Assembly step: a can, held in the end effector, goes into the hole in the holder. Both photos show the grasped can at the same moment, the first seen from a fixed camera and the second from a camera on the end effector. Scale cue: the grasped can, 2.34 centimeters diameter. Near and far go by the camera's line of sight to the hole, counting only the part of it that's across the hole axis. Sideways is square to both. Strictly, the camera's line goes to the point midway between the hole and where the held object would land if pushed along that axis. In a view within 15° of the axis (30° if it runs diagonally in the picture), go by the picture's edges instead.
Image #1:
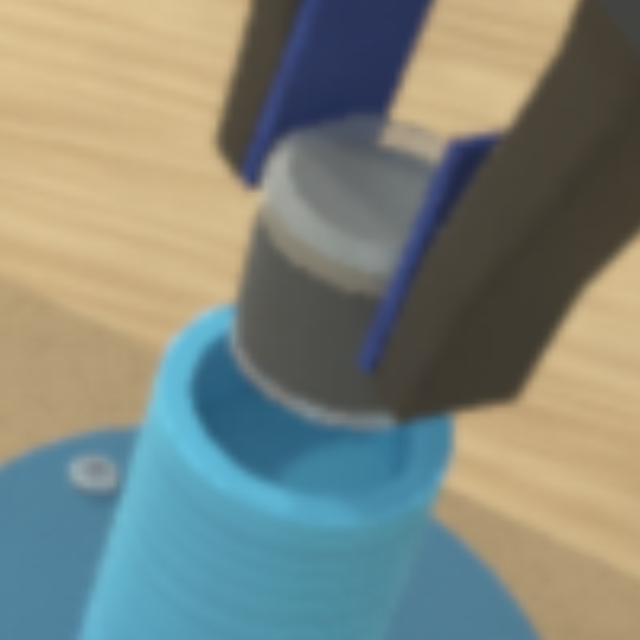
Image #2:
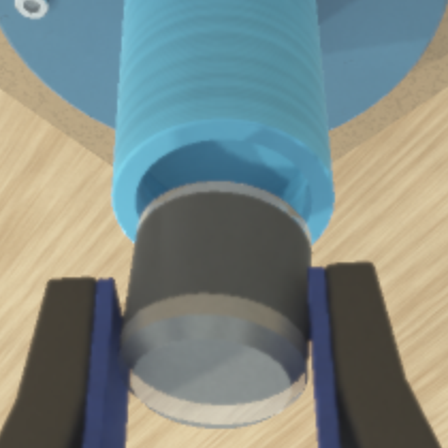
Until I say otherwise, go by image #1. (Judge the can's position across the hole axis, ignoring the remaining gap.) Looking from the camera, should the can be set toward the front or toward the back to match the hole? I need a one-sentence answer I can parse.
It should be set toward the front.
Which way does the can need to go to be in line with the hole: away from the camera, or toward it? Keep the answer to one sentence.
It needs to go toward the camera.
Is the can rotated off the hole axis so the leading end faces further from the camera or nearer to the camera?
Nearer
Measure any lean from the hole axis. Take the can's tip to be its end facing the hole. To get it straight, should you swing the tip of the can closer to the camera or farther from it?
farther
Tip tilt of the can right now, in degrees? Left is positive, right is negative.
-3°
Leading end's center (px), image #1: (340, 360)
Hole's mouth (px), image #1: (306, 406)
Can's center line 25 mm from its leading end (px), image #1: (385, 182)
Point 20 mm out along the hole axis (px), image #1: (349, 278)
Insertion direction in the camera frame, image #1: [-0.08, 0.74, 0.67]
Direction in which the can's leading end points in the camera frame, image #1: [-0.05, 0.78, 0.62]
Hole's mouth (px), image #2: (224, 205)
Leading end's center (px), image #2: (225, 232)
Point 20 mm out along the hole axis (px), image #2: (226, 317)
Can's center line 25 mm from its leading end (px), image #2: (211, 385)
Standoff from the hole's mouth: 0.0070 m
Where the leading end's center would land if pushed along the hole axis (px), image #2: (225, 195)
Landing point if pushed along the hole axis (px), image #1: (325, 404)
